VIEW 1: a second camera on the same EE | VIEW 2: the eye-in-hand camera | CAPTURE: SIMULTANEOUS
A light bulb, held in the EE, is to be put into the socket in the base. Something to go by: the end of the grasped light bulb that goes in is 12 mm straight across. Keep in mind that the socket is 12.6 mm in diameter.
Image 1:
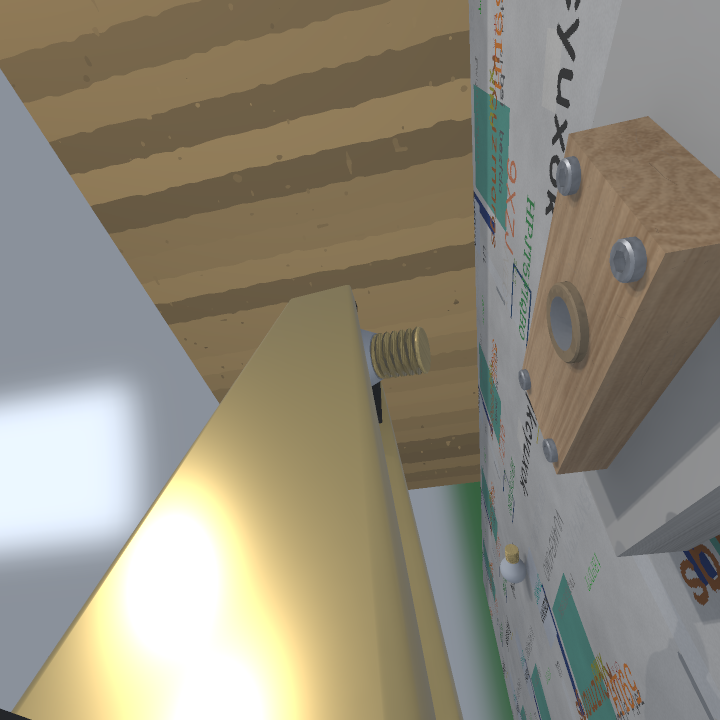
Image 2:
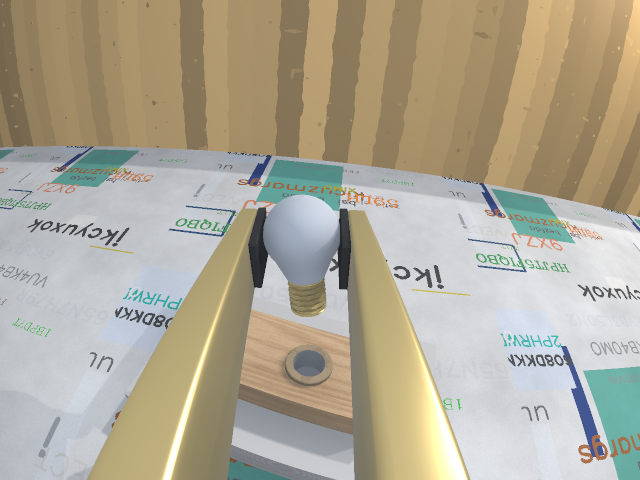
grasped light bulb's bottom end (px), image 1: (424, 349)
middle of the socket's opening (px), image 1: (560, 323)
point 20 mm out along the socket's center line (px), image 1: (471, 338)
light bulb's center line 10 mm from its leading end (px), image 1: (386, 355)
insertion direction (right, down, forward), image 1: [0.98, -0.16, -0.13]
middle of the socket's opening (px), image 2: (309, 363)
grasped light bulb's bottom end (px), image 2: (308, 307)
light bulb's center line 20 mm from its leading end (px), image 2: (303, 252)
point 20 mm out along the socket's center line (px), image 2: (312, 331)
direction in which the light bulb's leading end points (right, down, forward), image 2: [0.06, 0.92, 0.40]
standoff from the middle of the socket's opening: 31.0 mm
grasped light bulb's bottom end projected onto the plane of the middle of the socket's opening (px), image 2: (304, 360)
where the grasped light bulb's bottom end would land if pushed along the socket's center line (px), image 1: (558, 328)

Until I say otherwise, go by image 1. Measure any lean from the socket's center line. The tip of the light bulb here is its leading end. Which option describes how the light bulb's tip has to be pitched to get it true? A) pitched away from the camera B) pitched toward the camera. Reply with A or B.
A

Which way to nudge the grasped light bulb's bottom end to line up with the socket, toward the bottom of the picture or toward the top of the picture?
up

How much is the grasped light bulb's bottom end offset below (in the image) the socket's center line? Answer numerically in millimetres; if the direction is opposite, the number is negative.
0.9

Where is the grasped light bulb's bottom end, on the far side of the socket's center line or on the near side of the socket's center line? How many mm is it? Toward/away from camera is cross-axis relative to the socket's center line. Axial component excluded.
1.9 mm to the far side

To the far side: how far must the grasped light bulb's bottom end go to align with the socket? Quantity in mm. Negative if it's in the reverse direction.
-1.9
